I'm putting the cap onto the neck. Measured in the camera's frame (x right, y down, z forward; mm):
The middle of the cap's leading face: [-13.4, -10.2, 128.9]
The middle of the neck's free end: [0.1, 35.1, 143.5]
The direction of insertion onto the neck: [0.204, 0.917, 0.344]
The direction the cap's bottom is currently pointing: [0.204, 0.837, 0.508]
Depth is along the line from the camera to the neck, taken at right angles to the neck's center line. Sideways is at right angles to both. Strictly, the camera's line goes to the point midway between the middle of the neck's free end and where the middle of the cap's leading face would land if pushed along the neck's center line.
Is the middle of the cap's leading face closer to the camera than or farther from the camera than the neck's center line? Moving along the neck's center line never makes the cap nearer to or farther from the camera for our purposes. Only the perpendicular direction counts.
farther
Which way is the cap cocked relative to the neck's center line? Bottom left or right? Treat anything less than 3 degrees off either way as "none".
none
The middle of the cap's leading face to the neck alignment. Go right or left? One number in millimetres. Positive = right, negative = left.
+3
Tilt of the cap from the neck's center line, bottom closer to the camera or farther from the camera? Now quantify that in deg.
farther, 10.3 degrees
